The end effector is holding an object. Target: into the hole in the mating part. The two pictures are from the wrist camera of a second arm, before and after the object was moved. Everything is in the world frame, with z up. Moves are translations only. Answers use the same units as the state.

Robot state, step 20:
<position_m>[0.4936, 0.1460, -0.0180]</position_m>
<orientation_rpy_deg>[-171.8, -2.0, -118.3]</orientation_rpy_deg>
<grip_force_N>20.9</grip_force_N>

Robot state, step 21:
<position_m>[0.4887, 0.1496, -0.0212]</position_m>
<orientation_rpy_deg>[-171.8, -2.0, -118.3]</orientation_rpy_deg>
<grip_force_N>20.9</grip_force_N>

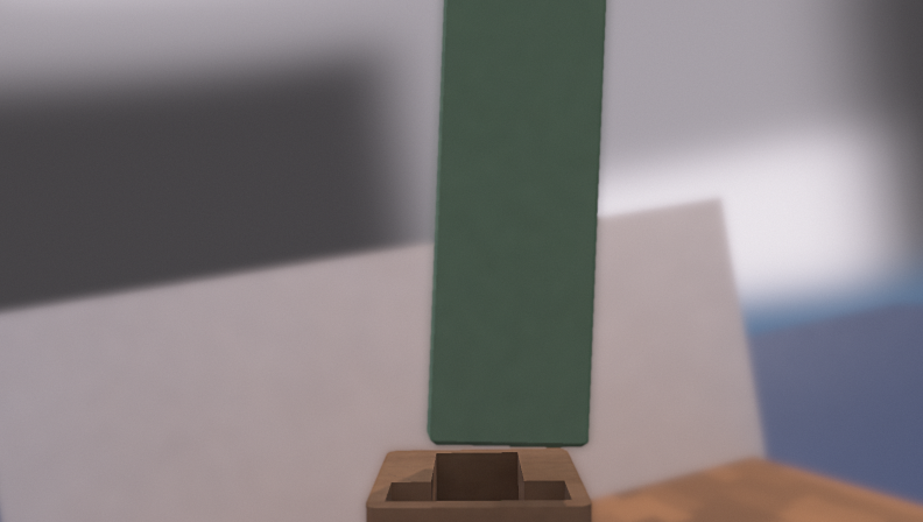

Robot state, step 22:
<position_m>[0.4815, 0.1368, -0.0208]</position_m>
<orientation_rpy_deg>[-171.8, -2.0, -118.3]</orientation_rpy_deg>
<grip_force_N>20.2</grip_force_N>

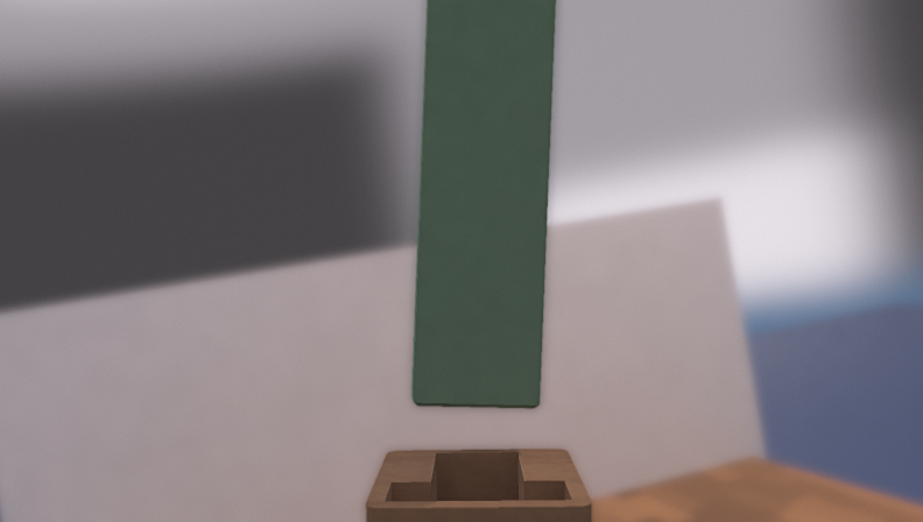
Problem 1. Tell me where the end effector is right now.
[0.4815, 0.1368, -0.0208]
